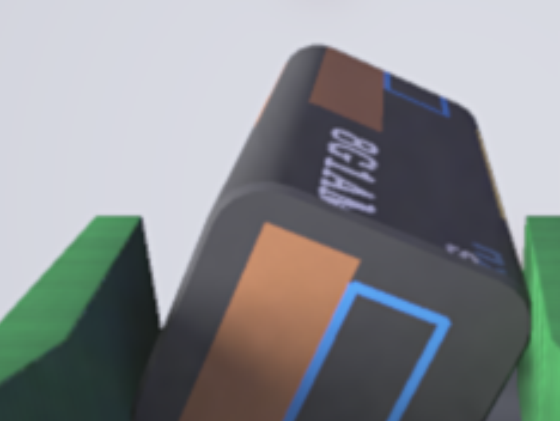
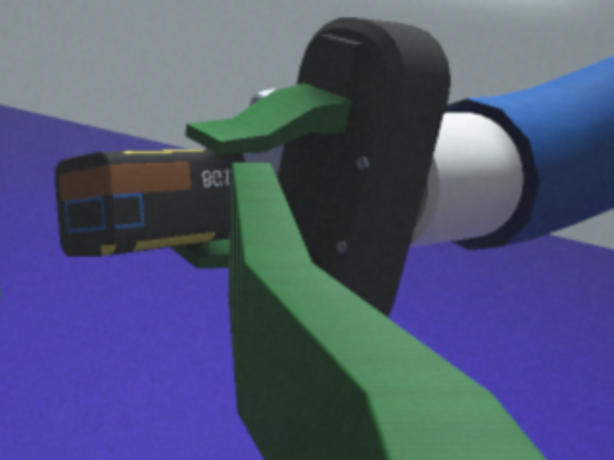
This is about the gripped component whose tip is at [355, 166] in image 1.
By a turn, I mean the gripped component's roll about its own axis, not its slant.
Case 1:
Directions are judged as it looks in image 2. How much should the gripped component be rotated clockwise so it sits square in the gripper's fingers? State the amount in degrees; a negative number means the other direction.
+25
